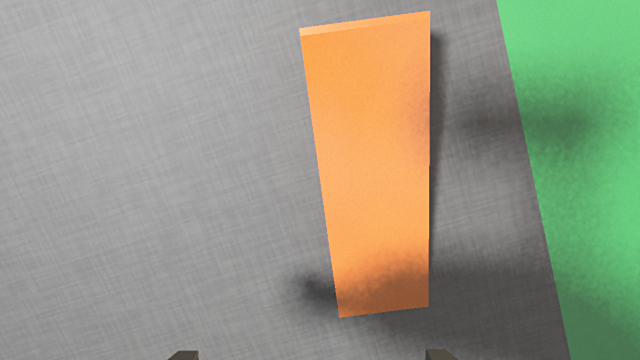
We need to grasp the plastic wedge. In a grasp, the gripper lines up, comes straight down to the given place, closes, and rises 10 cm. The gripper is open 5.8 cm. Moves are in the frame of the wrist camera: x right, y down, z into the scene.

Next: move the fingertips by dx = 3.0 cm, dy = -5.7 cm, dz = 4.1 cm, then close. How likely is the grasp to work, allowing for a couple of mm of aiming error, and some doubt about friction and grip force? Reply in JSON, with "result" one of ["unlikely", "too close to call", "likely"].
{"result": "too close to call"}

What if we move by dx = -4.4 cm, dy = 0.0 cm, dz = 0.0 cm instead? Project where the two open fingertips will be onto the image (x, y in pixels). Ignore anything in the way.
(24, 356) and (252, 355)

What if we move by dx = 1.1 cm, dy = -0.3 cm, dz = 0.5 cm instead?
(245, 337) and (463, 336)

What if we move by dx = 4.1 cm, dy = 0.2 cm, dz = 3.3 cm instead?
(350, 321) and (525, 321)

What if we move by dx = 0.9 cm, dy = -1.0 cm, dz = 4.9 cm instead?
(260, 276) and (418, 275)
